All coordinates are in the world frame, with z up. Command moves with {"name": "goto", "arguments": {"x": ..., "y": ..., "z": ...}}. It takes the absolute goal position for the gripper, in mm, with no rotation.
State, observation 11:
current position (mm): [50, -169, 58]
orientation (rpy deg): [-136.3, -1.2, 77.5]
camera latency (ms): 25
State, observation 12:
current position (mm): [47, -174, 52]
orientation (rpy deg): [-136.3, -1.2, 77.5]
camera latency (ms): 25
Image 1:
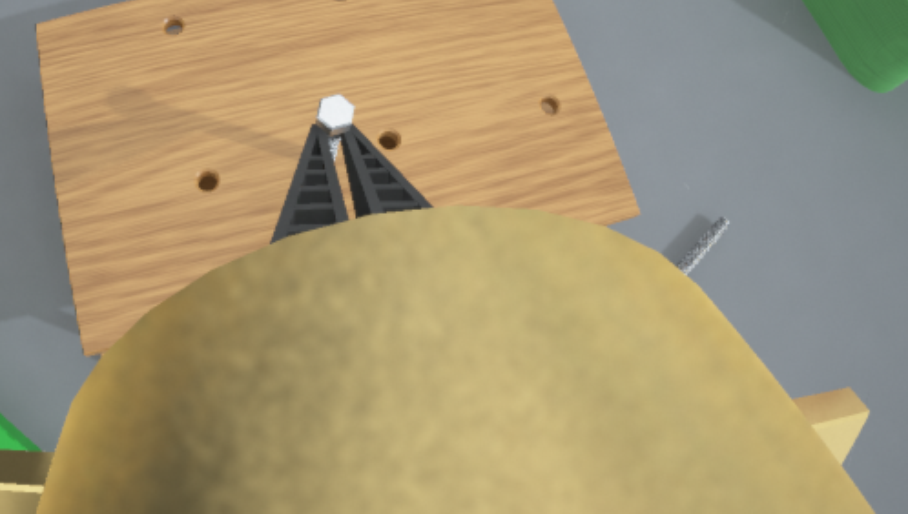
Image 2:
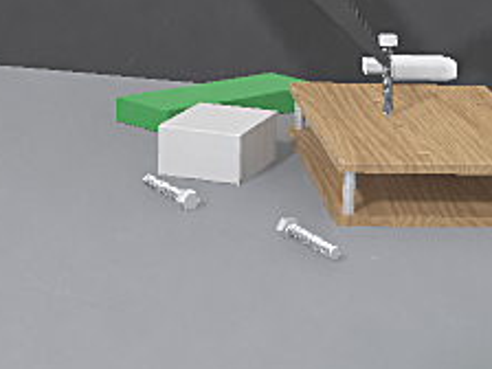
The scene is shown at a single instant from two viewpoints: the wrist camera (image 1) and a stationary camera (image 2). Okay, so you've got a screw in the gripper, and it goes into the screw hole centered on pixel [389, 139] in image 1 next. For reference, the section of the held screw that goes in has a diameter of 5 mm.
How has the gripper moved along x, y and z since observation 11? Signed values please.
[-3, -5, -6]
